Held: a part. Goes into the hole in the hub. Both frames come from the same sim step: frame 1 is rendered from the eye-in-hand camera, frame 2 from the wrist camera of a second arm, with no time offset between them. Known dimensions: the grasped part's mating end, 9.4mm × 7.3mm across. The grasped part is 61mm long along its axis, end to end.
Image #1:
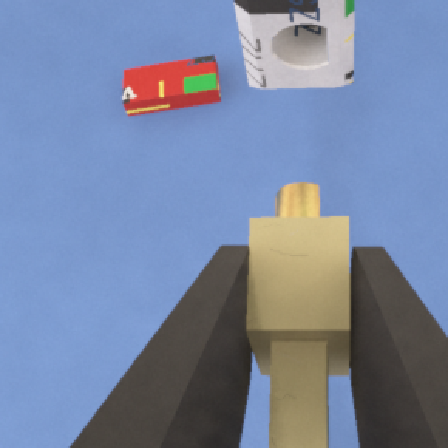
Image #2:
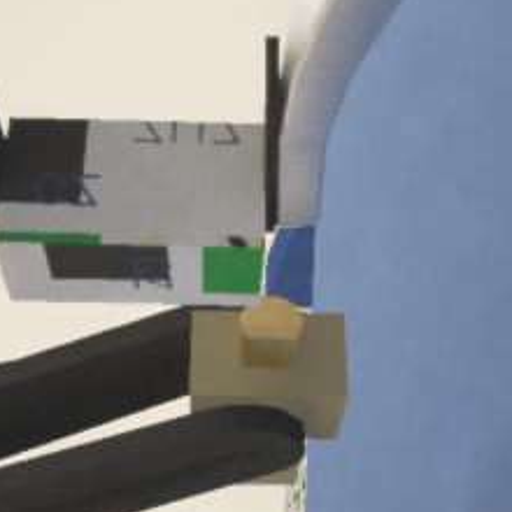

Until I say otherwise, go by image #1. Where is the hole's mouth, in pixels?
[305, 47]
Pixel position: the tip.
[303, 195]
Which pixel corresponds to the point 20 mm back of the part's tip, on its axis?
[302, 308]
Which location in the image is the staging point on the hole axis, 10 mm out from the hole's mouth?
[305, 101]
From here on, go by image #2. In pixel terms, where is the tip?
[272, 322]
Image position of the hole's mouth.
[157, 262]
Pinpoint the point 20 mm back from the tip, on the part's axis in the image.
[265, 379]
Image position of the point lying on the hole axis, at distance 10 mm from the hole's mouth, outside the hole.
[160, 300]
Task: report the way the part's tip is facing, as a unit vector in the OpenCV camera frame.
[0.04, -0.49, -0.87]
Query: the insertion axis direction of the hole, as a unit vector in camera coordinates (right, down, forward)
[0.04, -0.49, -0.87]
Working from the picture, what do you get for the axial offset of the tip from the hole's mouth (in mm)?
18
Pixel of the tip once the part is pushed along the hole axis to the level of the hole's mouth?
[280, 259]
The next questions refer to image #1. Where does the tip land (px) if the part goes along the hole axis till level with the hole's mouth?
[304, 105]
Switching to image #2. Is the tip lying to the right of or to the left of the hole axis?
Right
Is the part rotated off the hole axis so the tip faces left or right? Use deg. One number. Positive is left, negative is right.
0
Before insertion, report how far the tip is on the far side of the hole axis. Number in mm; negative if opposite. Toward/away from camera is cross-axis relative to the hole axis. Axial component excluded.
+1
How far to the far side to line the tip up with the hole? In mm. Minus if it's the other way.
-1
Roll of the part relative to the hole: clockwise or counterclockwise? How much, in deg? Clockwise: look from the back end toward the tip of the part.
0°
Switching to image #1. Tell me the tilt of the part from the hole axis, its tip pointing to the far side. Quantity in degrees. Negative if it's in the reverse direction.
0
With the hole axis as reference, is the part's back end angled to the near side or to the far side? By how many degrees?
0°
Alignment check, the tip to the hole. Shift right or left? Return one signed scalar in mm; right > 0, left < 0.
0
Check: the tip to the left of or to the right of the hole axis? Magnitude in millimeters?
0 mm
